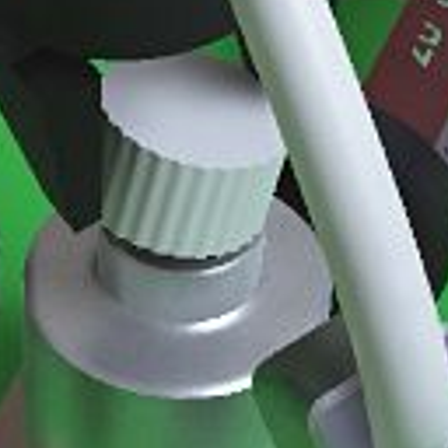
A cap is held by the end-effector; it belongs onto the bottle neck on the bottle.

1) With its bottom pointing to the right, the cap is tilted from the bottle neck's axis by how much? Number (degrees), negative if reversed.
-10

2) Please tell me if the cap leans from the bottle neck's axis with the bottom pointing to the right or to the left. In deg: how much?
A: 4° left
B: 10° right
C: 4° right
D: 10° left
D

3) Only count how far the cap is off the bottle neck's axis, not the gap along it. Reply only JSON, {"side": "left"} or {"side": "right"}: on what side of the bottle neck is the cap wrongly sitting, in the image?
{"side": "left"}

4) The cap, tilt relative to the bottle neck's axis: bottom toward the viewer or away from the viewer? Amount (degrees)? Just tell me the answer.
toward, 8°
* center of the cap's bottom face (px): (169, 193)
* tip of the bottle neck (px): (182, 212)
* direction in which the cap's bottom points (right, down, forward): [-0.25, 0.85, 0.47]
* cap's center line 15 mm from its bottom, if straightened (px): (173, 141)
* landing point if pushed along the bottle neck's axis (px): (168, 218)
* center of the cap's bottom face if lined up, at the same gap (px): (184, 187)
